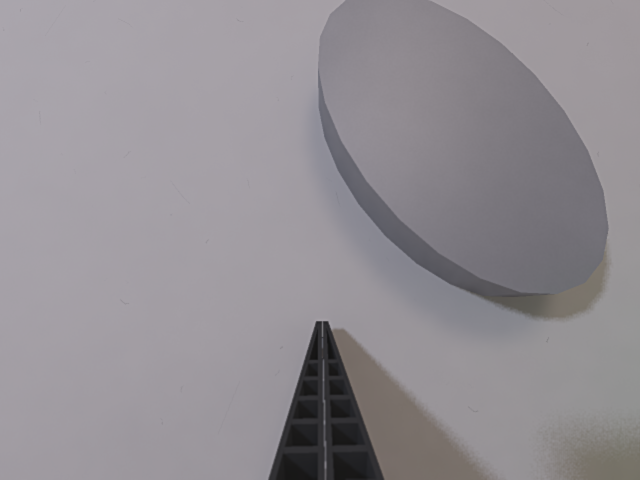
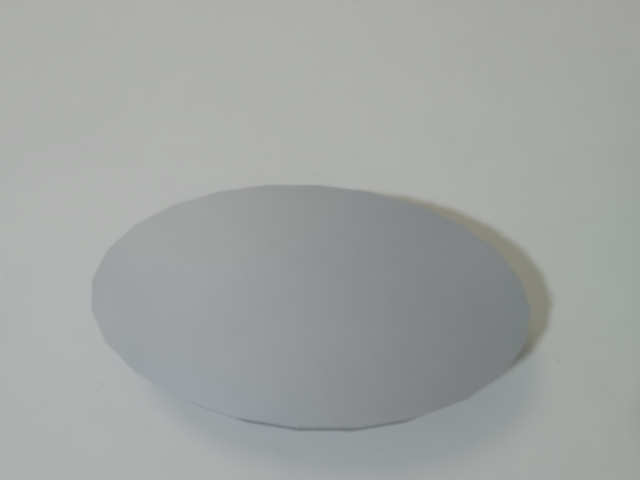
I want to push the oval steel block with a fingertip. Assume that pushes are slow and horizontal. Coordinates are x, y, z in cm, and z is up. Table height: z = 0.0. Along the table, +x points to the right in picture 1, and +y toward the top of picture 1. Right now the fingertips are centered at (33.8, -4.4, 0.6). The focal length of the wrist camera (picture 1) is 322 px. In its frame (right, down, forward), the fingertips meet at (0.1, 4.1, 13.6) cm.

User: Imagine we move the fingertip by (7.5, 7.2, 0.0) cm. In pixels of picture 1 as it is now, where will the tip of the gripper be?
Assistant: (482, 175)

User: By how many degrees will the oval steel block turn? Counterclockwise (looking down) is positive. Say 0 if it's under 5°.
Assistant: 28

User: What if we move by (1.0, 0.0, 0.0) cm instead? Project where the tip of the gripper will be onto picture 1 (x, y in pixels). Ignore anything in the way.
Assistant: (345, 336)

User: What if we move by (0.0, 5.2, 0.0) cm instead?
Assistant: (322, 216)

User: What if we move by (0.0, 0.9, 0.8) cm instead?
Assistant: (322, 316)
